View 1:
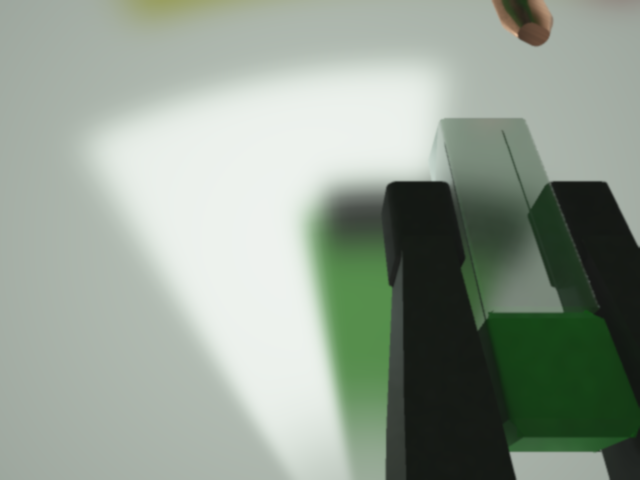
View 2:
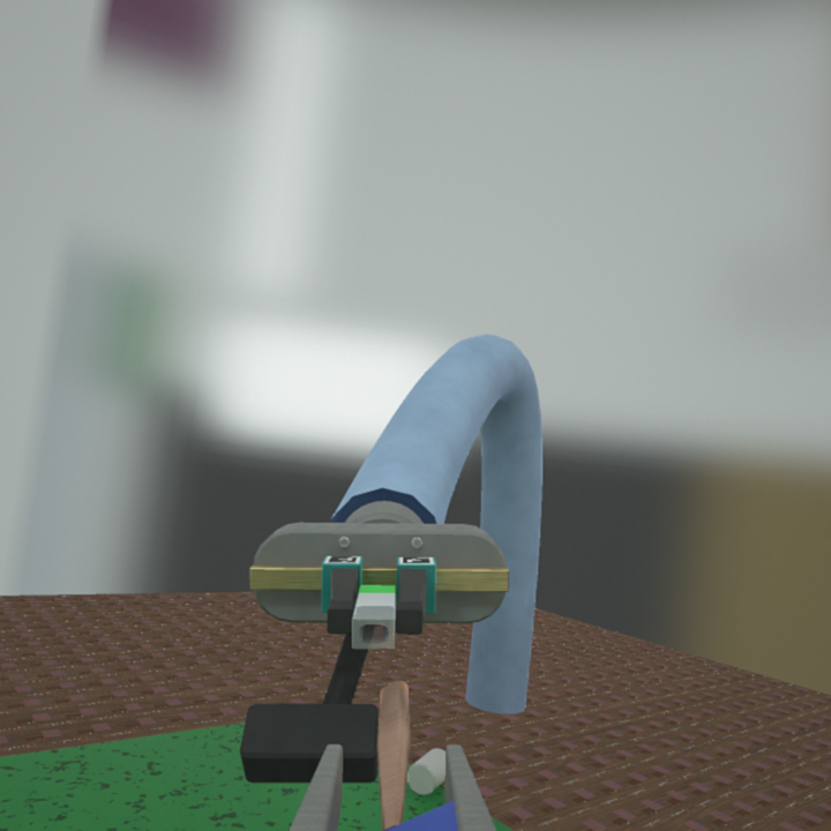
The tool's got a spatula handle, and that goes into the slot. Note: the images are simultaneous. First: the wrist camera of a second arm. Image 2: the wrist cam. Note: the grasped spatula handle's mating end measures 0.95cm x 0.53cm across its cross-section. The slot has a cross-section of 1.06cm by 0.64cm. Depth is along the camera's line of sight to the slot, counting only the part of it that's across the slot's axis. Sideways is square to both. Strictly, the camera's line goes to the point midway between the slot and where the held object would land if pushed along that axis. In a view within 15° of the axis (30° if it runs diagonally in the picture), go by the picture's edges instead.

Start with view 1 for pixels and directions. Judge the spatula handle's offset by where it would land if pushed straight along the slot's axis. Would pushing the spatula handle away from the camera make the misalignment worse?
No
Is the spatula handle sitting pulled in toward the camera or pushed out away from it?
Pulled in toward the camera, 8.5 mm.
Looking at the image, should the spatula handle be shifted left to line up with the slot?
Yes
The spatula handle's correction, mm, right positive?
-14.3 mm
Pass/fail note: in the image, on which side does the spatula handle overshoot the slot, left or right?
Right
